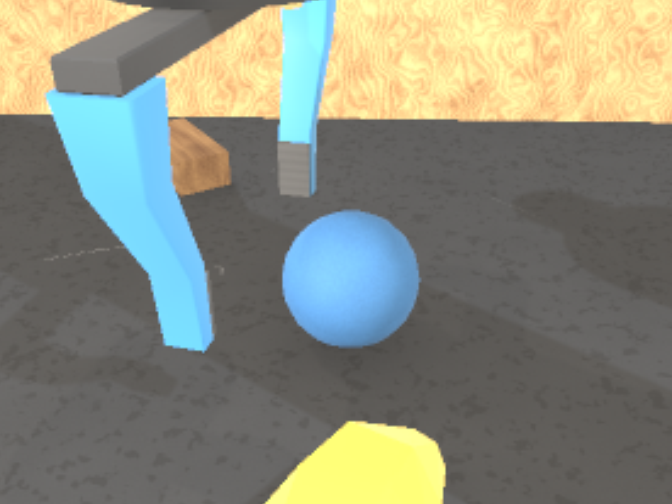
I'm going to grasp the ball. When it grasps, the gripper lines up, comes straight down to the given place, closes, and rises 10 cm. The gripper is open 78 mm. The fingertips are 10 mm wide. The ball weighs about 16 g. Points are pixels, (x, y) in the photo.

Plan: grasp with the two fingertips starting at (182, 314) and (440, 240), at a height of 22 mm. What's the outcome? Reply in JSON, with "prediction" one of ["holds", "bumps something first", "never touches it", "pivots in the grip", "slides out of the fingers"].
{"prediction": "holds"}
